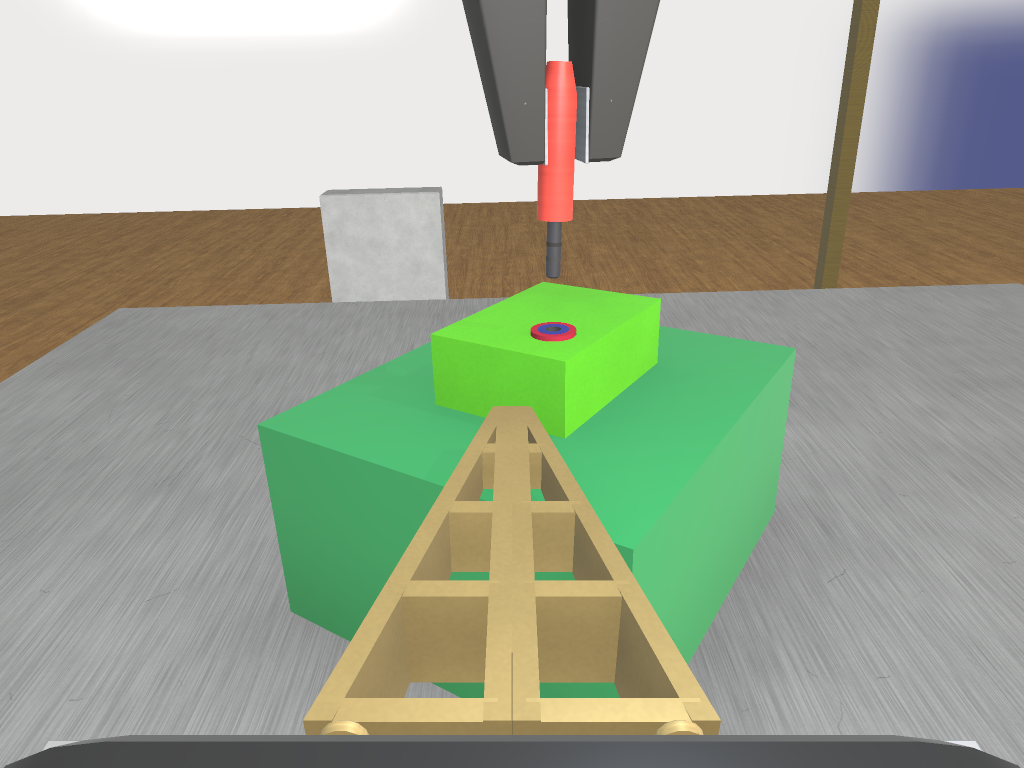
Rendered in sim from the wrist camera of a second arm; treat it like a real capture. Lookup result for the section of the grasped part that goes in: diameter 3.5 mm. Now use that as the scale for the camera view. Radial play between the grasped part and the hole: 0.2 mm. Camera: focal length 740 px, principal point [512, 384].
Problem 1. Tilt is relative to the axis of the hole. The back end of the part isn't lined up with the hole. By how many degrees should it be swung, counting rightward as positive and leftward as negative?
-2°
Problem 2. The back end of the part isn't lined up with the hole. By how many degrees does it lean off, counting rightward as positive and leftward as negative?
+2°
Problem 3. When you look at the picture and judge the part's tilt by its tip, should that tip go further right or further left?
The tip should go further right.
